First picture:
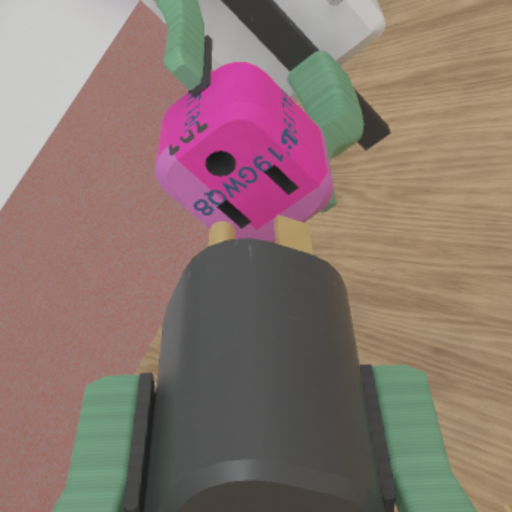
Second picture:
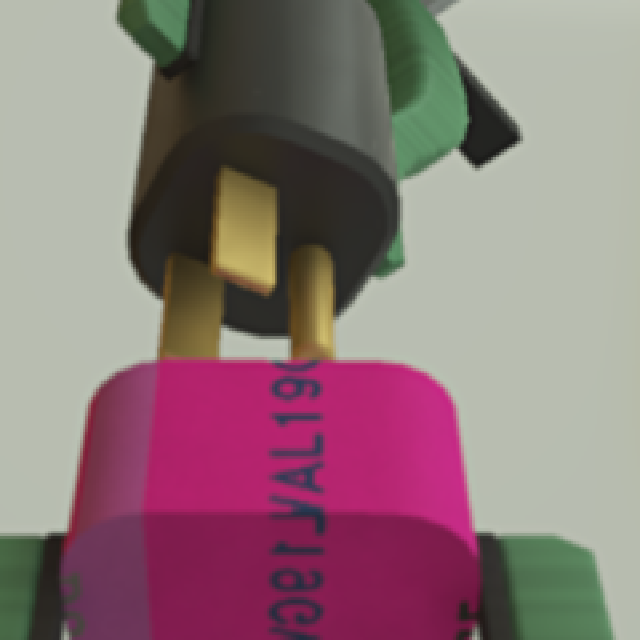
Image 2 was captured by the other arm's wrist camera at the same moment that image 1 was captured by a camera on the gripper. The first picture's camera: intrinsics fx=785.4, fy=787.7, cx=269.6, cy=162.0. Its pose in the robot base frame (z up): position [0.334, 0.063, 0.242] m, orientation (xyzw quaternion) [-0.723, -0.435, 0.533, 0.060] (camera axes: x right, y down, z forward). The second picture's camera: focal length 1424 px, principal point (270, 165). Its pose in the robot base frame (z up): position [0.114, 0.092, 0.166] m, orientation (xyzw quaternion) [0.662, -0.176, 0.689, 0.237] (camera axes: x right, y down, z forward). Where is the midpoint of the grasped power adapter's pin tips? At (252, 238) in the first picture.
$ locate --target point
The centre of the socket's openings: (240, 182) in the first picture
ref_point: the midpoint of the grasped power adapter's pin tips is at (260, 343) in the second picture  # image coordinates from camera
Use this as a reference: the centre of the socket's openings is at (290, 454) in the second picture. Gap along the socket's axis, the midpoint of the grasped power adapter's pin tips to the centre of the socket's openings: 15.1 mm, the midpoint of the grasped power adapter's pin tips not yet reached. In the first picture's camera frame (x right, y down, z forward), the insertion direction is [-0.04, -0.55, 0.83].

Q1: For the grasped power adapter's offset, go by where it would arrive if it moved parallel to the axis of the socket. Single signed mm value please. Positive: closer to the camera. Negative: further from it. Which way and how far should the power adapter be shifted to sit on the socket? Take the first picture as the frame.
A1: 2

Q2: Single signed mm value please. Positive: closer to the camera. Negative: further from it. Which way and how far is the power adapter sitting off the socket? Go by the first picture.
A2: -2

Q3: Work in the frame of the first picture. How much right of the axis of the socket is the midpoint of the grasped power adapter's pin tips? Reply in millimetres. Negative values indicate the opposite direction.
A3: 2

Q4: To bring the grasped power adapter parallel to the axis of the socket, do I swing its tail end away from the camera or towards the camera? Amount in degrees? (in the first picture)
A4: 0.0°

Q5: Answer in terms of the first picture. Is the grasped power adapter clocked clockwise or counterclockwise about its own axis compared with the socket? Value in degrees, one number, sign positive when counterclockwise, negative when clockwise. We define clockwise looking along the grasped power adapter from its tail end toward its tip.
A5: 26.7

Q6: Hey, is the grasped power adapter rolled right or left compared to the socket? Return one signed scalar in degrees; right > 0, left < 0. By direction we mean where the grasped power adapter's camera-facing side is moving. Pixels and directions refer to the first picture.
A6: -26.7
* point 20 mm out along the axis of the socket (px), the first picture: (241, 246)
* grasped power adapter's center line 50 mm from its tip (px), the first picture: (259, 480)
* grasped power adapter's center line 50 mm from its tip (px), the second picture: (265, 87)
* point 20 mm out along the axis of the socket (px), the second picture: (290, 313)
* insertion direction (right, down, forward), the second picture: [-0.01, 0.56, -0.83]
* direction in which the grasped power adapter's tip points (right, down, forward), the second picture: [-0.01, 0.56, -0.83]
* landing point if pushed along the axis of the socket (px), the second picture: (258, 453)
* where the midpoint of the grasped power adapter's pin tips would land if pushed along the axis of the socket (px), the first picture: (250, 190)
